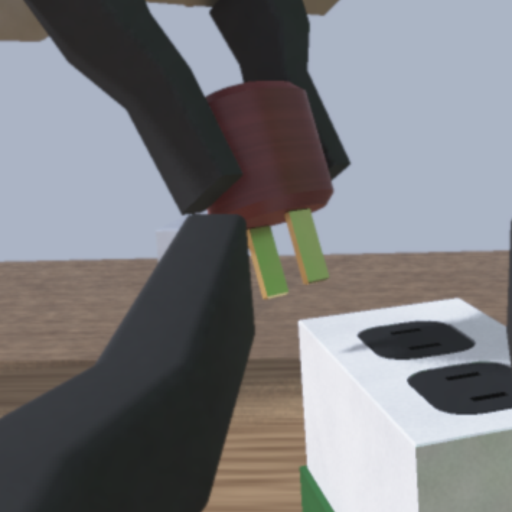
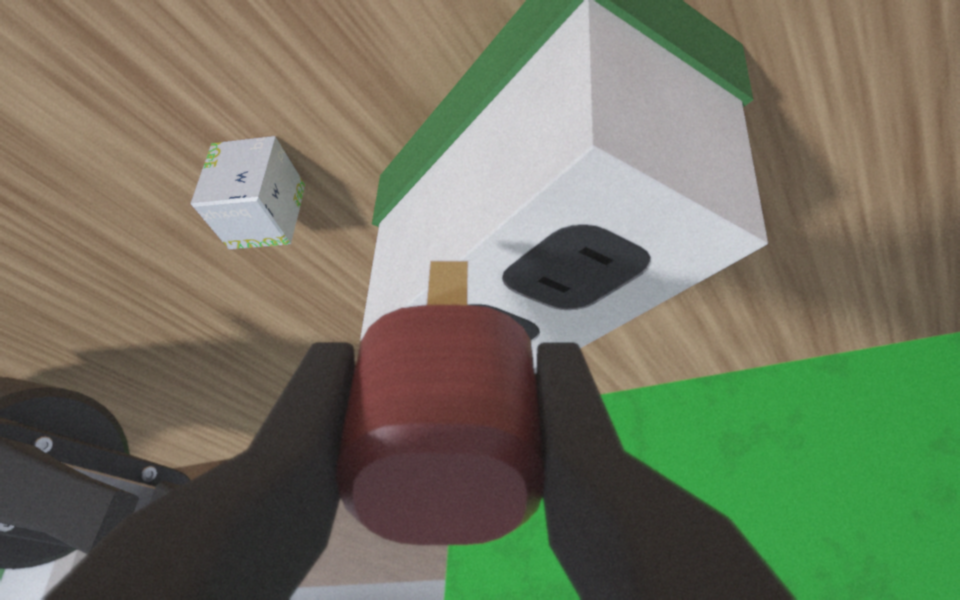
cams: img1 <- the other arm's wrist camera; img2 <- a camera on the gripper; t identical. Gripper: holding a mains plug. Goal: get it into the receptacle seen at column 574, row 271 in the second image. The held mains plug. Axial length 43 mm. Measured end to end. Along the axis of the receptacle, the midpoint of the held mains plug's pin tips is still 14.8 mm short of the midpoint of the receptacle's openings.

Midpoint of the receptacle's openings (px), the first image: (415, 338)
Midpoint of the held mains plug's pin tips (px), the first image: (296, 289)
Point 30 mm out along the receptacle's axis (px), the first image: (408, 204)
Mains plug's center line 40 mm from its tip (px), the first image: (246, 109)
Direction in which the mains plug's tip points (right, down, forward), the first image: [0.29, 0.95, -0.14]
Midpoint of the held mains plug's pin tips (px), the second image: (450, 293)
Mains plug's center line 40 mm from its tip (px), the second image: (441, 483)
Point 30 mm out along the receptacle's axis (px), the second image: (576, 413)
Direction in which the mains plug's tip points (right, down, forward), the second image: [0.00, -0.62, 0.79]
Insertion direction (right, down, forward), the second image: [0.06, -0.85, 0.52]
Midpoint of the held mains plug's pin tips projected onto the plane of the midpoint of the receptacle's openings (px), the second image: (456, 224)
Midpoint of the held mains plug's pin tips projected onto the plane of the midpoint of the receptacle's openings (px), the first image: (300, 358)

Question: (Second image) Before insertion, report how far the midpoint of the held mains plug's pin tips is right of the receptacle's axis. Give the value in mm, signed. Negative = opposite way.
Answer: -22.5

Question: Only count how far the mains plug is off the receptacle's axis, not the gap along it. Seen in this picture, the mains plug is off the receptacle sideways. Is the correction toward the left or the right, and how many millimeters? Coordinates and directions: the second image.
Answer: Toward the right, 22.5 mm

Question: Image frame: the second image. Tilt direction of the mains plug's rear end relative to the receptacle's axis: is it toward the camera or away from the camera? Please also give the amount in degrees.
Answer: Toward, 20°

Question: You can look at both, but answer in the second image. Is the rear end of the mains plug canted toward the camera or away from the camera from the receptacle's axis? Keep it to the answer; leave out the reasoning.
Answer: Toward

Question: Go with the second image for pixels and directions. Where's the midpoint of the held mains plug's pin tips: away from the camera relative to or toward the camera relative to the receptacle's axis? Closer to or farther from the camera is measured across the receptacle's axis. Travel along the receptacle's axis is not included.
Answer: Toward

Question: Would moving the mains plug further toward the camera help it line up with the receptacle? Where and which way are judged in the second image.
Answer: No

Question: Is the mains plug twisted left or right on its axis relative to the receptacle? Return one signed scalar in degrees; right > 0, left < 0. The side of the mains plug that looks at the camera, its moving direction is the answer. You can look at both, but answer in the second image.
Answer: -34

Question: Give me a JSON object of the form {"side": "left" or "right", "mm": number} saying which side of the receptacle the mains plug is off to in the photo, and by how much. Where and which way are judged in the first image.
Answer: {"side": "left", "mm": 24.8}

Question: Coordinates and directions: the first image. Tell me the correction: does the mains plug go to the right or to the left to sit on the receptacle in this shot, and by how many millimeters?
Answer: To the right, 24.8 millimeters
